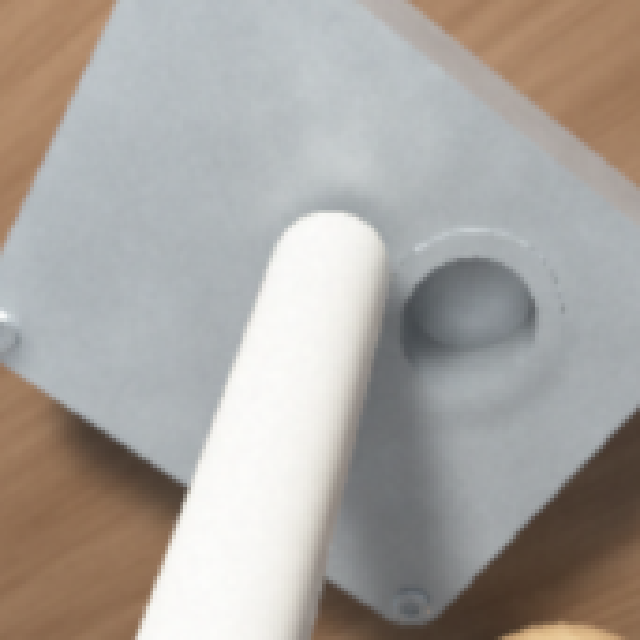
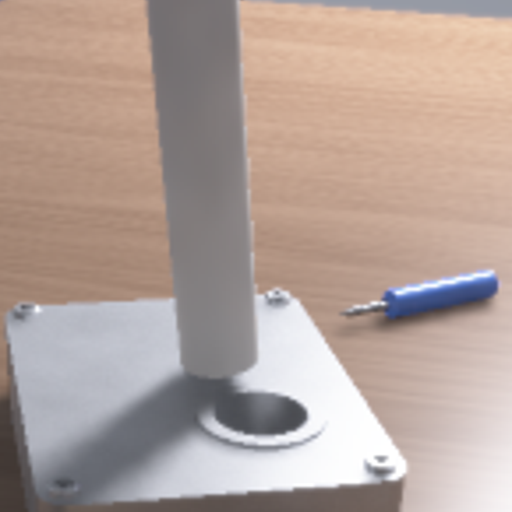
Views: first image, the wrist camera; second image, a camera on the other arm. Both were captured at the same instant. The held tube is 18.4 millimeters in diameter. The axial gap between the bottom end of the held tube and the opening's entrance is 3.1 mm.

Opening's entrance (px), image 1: (467, 327)
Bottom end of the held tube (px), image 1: (330, 273)
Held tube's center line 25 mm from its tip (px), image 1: (306, 359)
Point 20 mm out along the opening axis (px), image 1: (461, 379)
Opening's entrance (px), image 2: (261, 413)
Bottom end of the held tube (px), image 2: (219, 357)
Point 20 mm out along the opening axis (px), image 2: (265, 330)
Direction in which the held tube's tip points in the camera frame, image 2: [0.07, 0.81, 0.58]
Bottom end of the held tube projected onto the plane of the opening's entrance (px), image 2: (219, 369)
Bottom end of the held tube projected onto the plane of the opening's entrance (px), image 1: (333, 266)
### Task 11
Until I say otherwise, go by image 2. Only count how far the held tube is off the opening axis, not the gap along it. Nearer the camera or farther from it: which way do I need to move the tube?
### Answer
Nearer the camera.
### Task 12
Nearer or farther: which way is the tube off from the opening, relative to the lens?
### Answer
Farther
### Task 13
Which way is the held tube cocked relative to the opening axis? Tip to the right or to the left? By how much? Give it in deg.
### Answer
Right, 6°
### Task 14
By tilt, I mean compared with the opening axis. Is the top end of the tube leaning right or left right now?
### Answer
Left
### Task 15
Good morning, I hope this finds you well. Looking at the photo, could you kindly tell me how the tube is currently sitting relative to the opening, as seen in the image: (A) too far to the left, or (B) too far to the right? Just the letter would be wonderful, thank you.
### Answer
A
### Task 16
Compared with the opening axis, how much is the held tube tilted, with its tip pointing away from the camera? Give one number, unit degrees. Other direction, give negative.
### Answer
5
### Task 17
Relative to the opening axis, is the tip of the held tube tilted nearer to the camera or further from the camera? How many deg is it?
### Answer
Further, 5°
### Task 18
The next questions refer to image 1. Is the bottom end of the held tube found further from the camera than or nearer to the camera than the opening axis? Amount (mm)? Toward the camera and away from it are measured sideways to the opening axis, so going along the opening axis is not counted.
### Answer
Nearer, 5.2 mm
